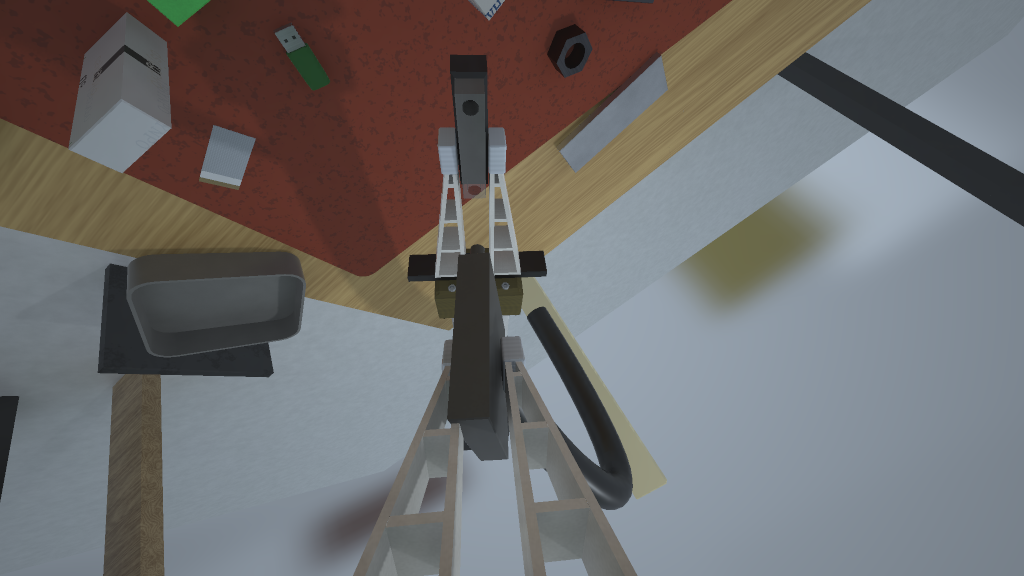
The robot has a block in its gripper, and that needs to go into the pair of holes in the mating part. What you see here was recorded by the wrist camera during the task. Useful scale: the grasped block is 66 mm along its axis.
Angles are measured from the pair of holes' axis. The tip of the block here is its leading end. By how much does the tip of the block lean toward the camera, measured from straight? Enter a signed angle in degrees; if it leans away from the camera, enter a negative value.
-7°
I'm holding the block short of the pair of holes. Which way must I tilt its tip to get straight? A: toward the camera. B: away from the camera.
A
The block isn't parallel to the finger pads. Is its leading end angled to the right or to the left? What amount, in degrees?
3° right
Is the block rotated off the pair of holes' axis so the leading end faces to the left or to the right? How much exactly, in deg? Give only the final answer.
3° right
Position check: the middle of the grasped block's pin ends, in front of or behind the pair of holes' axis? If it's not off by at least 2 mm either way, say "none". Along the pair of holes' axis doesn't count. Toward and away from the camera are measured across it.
Behind
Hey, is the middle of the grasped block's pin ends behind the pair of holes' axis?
Yes
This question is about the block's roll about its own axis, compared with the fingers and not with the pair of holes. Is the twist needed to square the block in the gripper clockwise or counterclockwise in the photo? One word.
clockwise
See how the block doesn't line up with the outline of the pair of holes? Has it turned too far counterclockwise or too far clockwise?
counterclockwise
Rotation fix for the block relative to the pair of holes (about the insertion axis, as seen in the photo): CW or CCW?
CW
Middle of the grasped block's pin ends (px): [485, 280]
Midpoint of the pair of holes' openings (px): [472, 154]
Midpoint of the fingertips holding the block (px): [483, 353]
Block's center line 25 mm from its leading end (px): [484, 331]
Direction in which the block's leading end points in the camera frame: [-0.04, -0.81, 0.59]
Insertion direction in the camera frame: [-0.08, -0.87, 0.48]
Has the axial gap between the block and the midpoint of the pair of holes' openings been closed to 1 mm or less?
No
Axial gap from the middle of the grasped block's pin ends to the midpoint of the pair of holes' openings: 46 mm
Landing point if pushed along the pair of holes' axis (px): [481, 200]
